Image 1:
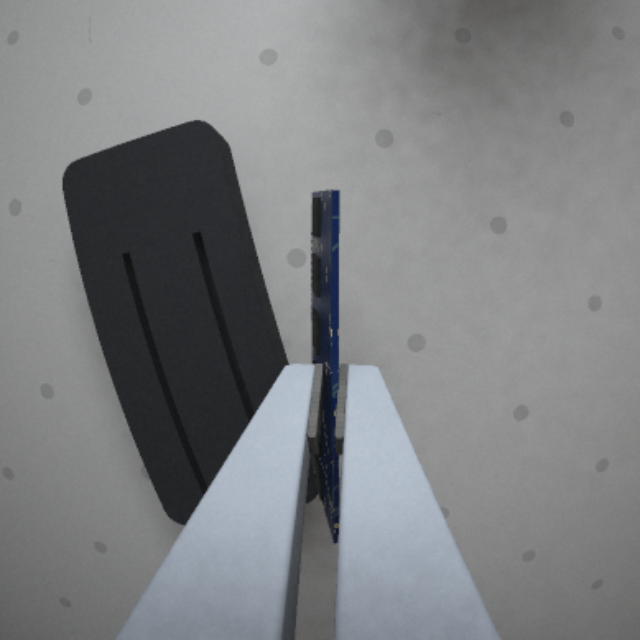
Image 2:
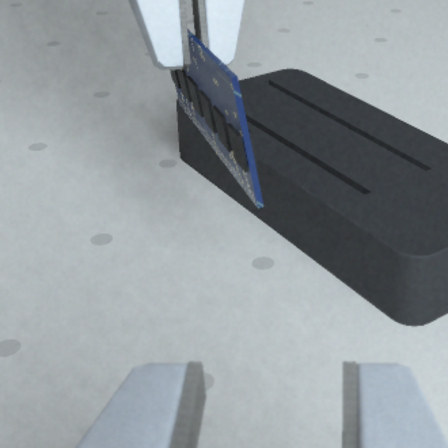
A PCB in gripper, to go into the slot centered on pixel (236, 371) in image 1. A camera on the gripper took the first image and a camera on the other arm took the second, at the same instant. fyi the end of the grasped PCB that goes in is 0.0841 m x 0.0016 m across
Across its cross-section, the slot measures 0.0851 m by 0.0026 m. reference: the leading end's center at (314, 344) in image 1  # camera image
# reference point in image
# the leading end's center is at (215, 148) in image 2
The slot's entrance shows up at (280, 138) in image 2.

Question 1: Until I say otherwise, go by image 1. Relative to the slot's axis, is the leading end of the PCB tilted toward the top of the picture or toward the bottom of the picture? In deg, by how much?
5° up
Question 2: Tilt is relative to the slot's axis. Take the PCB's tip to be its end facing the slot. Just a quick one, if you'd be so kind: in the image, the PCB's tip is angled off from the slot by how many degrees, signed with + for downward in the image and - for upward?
-5°
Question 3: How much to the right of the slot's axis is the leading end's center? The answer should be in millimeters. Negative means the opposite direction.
+23.4
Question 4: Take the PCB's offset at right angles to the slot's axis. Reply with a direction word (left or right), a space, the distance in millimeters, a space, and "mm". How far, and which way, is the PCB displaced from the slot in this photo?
right 23.4 mm
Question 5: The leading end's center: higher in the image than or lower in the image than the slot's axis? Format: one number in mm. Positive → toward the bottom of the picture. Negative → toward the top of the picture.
-9.8
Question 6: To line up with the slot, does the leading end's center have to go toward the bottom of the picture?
yes
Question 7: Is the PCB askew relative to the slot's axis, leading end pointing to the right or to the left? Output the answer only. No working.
left
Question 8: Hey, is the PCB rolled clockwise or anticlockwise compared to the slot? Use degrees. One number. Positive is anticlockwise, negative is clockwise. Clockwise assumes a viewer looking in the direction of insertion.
-15
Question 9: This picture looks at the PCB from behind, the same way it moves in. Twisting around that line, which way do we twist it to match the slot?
Counterclockwise.
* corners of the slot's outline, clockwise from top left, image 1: (193, 237), (201, 234), (283, 490), (275, 492)
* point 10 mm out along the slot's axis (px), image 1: (230, 381)
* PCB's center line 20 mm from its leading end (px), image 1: (324, 368)
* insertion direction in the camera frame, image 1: [-0.10, 0.00, 1.00]
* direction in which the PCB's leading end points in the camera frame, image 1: [-0.24, -0.08, 0.97]
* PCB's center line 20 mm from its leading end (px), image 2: (201, 84)
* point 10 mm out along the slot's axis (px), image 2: (279, 109)
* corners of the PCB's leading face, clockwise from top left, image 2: (181, 106), (185, 105), (261, 203), (255, 205)
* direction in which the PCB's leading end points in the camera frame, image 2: [0.13, 0.89, 0.43]
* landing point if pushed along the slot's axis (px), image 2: (216, 164)
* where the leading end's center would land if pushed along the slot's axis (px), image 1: (314, 340)
